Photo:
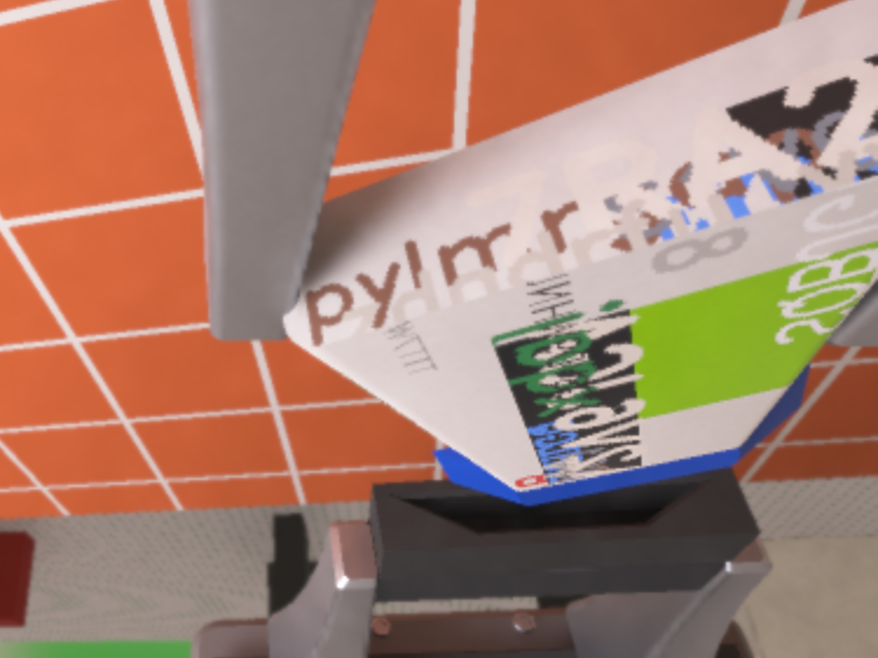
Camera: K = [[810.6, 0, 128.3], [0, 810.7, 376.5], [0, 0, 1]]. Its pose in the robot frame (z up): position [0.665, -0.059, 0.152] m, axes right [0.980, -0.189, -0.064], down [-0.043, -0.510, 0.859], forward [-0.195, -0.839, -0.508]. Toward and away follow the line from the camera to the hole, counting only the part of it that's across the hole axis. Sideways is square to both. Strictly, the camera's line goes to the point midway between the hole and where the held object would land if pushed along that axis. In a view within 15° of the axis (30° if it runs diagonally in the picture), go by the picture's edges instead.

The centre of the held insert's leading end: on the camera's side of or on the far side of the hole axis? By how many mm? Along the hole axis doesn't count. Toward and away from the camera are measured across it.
camera's side, 5.4 mm

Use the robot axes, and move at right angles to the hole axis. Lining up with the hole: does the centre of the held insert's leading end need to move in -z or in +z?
-z

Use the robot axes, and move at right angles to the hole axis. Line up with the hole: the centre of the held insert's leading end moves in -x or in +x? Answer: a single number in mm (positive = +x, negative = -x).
-0.3

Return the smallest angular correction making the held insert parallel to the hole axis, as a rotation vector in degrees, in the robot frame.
[-5, -1, -20]

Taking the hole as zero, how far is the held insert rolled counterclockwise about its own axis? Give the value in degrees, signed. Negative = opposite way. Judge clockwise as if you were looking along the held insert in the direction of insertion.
1

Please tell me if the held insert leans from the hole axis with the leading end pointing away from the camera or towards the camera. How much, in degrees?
away, 16°

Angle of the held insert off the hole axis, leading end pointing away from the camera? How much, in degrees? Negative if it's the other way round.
16

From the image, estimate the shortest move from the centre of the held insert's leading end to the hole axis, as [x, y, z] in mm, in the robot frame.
[-0.3, -0.4, -6.8]

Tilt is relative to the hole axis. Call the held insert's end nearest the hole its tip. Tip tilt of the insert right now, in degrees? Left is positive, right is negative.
-13°

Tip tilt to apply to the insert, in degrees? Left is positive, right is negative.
+13°

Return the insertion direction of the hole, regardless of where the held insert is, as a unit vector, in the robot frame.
[0.00, -1.00, 0.07]
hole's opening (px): [554, 506]
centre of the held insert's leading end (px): [618, 469]
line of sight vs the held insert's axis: 21°
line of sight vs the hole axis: 30°
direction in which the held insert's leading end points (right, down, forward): [0.51, 0.44, 0.74]
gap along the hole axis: 24.3 mm
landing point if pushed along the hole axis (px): [567, 550]
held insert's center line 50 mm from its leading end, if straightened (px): [836, 126]
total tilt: 21°
